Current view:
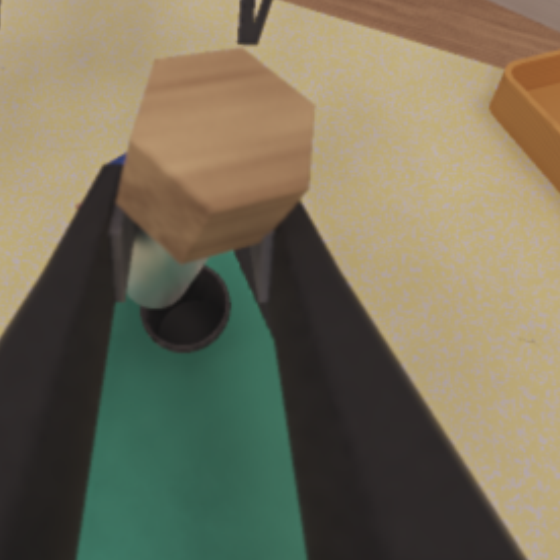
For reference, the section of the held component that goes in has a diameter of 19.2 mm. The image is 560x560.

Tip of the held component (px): (155, 272)
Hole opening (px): (184, 302)
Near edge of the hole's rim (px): (197, 342)
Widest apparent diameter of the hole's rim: 83 px
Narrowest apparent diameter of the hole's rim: 78 px
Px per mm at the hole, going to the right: 3.4
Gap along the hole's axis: 15.3 mm
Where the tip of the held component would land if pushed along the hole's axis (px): (163, 296)
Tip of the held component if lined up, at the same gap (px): (178, 279)
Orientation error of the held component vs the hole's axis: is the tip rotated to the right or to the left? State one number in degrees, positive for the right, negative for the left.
-14
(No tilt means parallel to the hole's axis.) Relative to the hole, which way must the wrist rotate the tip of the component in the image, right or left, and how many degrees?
Right, 14 degrees
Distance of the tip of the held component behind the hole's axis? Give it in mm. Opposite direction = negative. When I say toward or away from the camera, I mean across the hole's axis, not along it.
4.2
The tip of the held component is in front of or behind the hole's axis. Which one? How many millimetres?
4.2 mm behind
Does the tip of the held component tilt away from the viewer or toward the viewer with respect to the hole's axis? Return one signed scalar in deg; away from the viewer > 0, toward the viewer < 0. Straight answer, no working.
14
